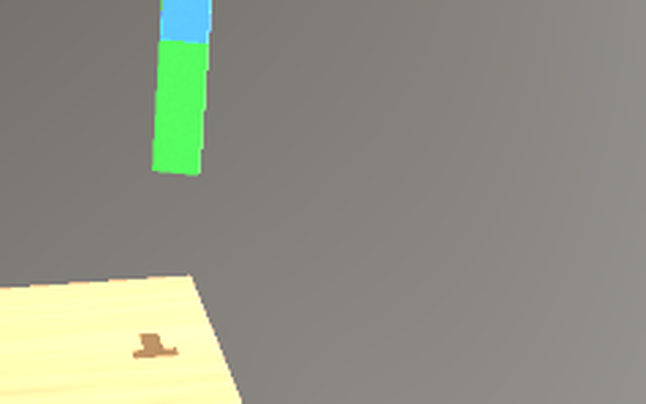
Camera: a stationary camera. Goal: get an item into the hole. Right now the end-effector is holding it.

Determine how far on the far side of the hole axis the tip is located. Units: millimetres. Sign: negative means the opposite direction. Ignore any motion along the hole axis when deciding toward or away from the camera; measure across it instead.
0.7

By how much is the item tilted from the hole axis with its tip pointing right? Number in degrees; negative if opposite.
-1

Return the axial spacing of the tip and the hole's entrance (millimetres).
43.6 mm

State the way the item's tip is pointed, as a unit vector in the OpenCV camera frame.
[-0.03, 0.83, 0.56]

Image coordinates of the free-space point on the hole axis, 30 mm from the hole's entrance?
(157, 223)

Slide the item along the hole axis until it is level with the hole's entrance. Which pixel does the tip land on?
(170, 344)

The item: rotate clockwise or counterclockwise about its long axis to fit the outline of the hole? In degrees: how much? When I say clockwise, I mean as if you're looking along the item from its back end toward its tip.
Hard to tell from this view: probably between 13 degrees counterclockwise and 41 degrees counterclockwise. A closer look or another angle would help.

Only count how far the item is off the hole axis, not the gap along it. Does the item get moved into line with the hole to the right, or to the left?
left

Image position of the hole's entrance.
(152, 345)

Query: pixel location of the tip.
(178, 163)

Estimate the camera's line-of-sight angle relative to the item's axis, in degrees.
66 degrees
